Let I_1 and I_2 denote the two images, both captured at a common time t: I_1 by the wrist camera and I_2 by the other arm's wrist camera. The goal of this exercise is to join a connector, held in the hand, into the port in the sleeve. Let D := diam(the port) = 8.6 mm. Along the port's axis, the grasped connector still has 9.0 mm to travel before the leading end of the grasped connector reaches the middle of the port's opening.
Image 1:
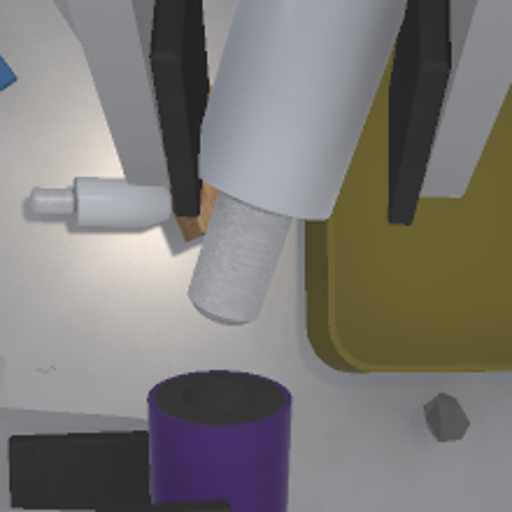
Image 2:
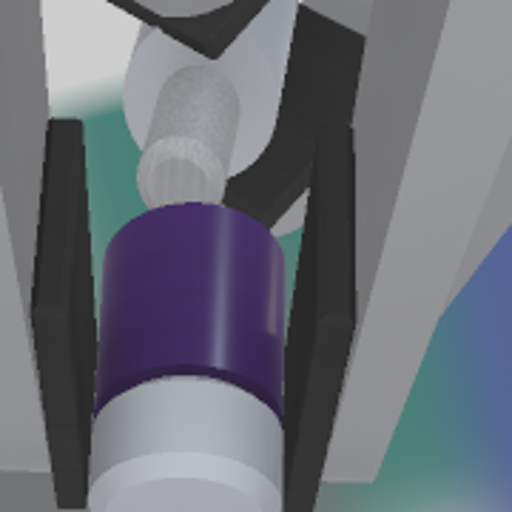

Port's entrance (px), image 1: (220, 397)
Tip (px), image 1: (219, 313)
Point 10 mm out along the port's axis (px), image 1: (220, 310)
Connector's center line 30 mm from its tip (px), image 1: (316, 23)
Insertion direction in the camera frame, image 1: [-0.03, 0.88, 0.48]
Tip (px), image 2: (178, 189)
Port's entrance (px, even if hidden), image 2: (193, 273)
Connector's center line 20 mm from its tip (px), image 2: (208, 70)
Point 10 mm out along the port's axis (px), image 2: (197, 177)
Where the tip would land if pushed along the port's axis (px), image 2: (175, 275)
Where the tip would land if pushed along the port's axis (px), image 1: (219, 391)
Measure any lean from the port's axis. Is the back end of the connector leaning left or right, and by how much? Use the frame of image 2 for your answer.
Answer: Right, 7°
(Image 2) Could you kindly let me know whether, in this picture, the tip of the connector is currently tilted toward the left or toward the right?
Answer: The tip is tilted toward the left.
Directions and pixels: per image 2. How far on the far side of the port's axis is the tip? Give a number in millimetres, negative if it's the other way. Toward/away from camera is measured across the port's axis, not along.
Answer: 0.4
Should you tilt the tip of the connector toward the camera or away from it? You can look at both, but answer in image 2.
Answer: away
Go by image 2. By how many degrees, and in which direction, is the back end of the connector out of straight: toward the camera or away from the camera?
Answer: 16°, away from the camera
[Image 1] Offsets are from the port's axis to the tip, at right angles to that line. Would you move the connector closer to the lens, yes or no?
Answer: Yes
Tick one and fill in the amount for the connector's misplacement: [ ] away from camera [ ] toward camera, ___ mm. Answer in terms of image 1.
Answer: Away from camera, 1.7 mm
